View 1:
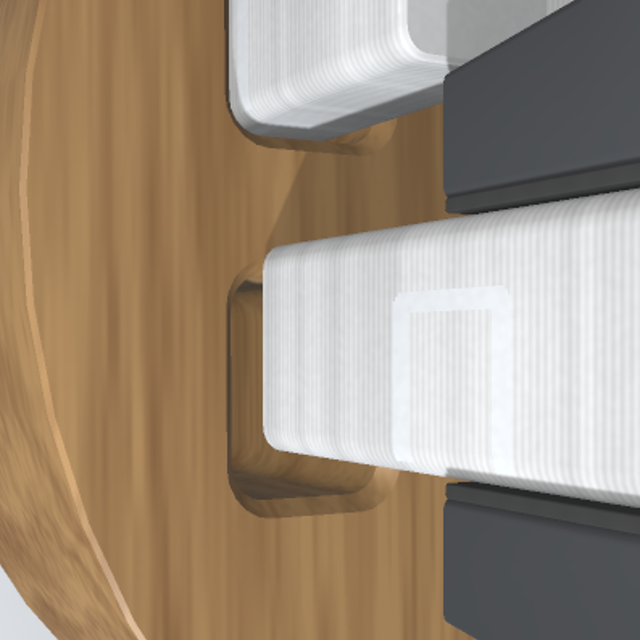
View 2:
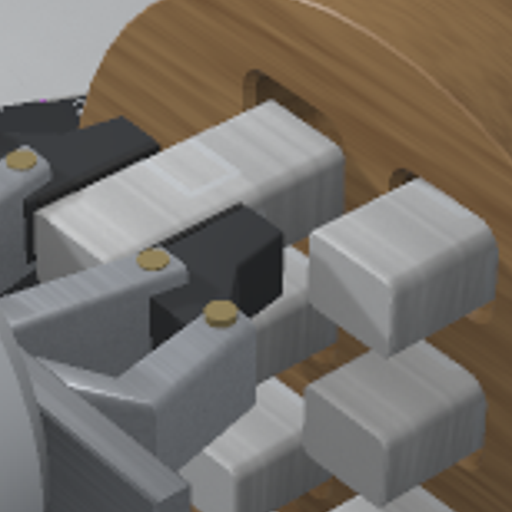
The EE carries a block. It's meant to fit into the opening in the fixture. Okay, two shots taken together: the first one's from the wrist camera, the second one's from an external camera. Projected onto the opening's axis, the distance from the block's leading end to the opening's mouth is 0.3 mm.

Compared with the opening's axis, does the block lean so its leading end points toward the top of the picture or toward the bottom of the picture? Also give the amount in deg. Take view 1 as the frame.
1° up
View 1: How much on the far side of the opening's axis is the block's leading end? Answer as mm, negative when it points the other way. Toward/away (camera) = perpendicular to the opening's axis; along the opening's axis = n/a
1
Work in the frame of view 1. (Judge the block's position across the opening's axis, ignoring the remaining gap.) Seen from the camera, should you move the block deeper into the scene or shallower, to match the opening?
Shallower
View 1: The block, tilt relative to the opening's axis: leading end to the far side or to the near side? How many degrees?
1° to the near side
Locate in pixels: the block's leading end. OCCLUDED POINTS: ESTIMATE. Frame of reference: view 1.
(325, 348)
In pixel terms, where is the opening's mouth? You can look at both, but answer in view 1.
(316, 387)
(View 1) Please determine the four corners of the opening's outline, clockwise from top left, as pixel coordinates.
(239, 272), (387, 277), (388, 494), (241, 504)
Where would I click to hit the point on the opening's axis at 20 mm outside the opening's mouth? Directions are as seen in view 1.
(500, 394)
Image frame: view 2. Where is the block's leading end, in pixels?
(306, 159)
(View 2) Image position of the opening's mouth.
(292, 144)
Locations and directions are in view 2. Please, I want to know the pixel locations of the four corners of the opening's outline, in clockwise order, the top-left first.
(249, 71), (338, 131), (335, 217), (248, 156)
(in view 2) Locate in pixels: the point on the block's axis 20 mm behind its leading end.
(204, 209)
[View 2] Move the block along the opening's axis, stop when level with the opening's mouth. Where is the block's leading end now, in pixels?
(307, 158)
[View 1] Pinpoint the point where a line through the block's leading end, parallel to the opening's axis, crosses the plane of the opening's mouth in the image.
(323, 348)
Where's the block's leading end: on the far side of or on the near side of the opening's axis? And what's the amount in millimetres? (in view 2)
2 mm to the near side
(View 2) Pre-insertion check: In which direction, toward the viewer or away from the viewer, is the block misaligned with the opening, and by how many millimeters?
Toward the viewer, 2 mm
